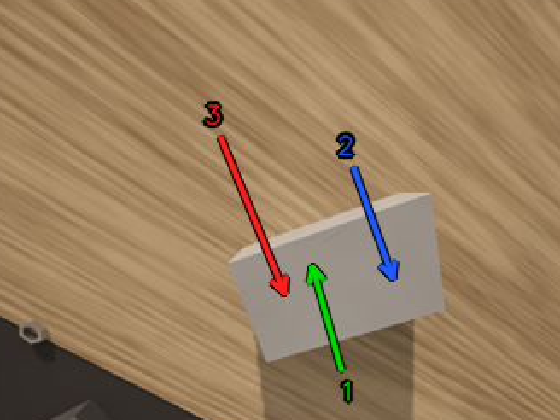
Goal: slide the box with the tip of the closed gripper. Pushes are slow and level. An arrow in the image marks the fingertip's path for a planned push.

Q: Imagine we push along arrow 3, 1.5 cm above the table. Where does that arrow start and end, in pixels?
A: From [221, 138] to [284, 292]

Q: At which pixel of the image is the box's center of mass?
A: [334, 275]

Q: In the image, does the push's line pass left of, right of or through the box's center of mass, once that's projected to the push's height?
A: Left of it

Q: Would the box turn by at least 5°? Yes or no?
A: Yes
